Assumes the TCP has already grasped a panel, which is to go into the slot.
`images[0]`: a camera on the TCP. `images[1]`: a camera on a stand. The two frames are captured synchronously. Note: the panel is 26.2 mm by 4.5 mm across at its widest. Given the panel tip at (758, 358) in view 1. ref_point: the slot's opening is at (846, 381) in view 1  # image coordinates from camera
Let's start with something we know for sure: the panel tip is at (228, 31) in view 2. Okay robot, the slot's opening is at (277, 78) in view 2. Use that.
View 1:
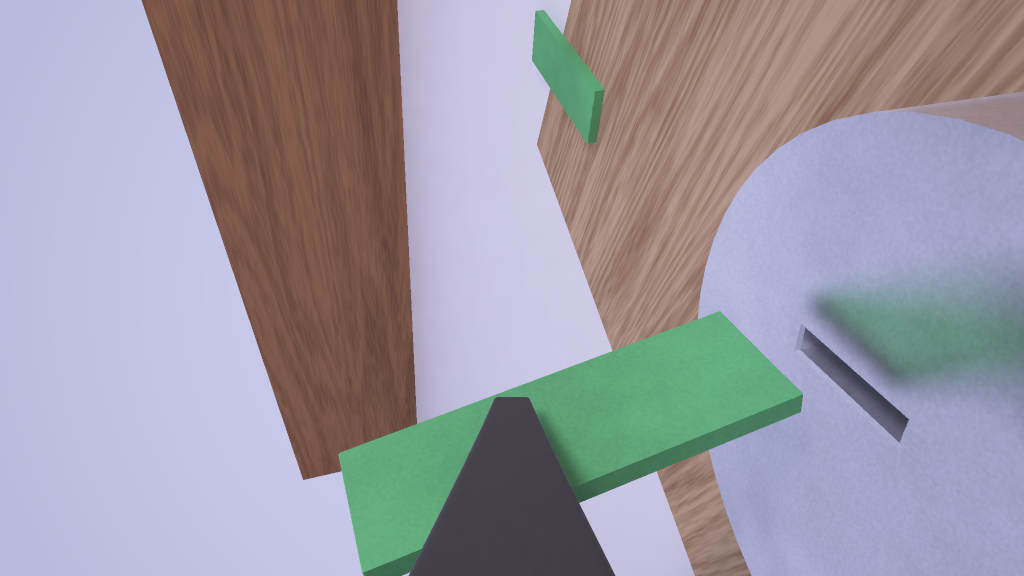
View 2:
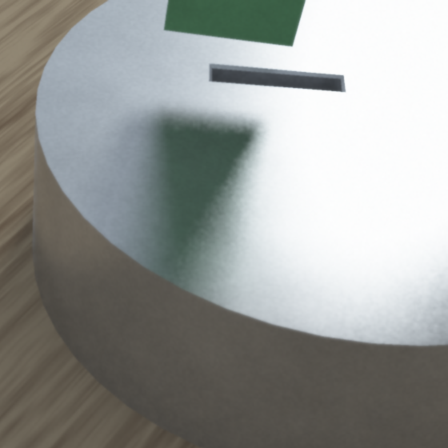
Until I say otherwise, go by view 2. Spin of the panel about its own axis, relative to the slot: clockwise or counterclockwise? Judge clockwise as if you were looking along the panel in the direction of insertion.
clockwise
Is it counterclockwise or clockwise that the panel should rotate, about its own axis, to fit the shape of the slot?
counterclockwise
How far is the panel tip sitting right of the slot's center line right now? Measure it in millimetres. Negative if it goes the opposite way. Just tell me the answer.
-11.4
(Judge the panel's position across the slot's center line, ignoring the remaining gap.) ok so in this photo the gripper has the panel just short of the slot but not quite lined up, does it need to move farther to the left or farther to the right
farther to the right
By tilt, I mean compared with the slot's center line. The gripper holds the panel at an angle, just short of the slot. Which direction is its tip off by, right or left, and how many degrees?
Left, 3 degrees
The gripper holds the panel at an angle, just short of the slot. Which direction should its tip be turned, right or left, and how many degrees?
Right, 3 degrees
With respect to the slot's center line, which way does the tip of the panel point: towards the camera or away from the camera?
away
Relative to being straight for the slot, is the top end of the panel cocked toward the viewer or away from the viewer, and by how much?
Toward the viewer, 9°
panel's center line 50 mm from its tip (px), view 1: (514, 453)
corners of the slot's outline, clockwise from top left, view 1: (802, 328), (905, 420), (896, 443), (797, 350)
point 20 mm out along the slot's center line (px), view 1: (748, 405)
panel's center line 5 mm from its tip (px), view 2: (232, 12)
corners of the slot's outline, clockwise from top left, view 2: (212, 65), (341, 76), (343, 90), (212, 79)
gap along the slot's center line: 10.4 mm
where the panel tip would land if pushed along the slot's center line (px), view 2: (221, 74)
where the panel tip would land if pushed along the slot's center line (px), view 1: (805, 347)
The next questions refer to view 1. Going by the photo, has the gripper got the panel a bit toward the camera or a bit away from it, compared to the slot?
A bit away from the camera, 8.5 mm.
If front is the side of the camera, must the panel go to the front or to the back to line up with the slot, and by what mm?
To the front, 8.5 mm.
